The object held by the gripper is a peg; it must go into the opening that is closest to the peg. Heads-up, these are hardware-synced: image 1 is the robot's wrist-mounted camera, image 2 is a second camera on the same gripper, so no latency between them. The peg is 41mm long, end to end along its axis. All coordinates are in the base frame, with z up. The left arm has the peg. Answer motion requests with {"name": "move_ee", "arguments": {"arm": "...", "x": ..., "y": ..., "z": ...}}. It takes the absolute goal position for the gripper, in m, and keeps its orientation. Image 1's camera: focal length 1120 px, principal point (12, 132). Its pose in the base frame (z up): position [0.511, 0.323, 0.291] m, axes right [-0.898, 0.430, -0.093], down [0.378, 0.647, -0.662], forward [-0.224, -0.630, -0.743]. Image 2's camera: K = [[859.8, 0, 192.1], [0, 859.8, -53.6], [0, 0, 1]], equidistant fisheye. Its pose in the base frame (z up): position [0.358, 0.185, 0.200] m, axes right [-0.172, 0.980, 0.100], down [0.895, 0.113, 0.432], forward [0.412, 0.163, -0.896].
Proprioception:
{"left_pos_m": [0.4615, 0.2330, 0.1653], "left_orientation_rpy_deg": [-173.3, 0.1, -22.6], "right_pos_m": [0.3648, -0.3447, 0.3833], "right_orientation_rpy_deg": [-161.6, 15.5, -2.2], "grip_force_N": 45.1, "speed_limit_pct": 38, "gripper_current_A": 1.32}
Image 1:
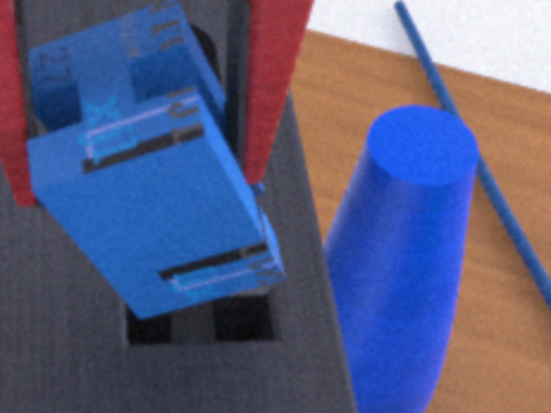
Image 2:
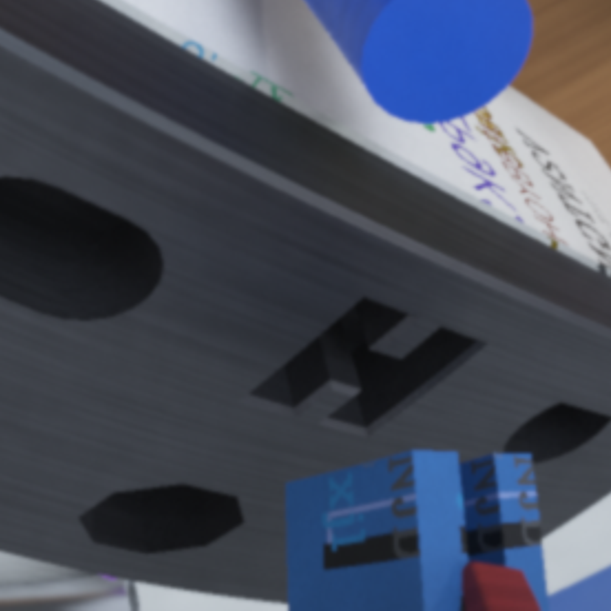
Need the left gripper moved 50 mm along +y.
{"name": "move_ee", "arguments": {"arm": "left", "x": 0.4615, "y": 0.2830, "z": 0.1653}}

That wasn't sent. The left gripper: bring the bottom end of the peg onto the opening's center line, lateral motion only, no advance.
{"name": "move_ee", "arguments": {"arm": "left", "x": 0.4603, "y": 0.2306, "z": 0.1653}}

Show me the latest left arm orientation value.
[-173.3, 0.1, -22.6]
